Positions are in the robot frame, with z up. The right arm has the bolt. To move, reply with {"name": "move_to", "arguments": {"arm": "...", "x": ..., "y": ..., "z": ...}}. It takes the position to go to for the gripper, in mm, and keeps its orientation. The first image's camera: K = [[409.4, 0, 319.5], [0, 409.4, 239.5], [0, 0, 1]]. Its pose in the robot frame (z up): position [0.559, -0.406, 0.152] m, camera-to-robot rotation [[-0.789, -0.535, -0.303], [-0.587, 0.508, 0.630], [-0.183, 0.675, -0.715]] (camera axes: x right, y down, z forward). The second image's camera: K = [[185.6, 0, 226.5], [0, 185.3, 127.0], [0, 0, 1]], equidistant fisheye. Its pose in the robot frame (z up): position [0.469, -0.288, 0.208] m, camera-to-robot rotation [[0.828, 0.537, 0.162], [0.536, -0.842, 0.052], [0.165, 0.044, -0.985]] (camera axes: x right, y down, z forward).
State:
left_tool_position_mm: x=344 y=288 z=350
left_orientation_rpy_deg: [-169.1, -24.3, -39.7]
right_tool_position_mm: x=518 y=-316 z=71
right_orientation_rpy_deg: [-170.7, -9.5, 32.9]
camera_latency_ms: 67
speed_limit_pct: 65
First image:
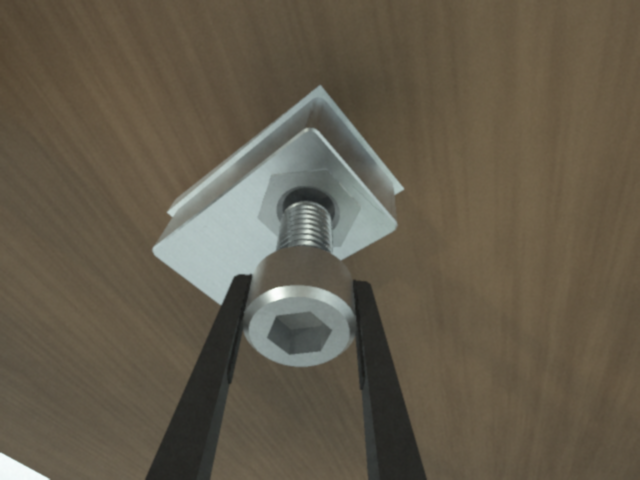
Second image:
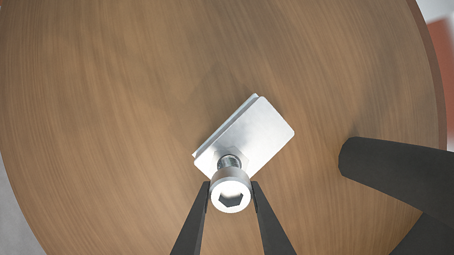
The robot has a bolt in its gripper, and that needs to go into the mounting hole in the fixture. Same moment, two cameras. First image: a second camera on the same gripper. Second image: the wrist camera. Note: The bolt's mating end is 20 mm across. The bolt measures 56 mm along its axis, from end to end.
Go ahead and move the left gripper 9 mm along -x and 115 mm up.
{"name": "move_to", "arguments": {"arm": "left", "x": 335, "y": 288, "z": 465}}

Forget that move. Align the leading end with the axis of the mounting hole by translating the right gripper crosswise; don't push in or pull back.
{"name": "move_to", "arguments": {"arm": "right", "x": 519, "y": -318, "z": 71}}

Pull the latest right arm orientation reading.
[-170.7, -9.5, 32.9]
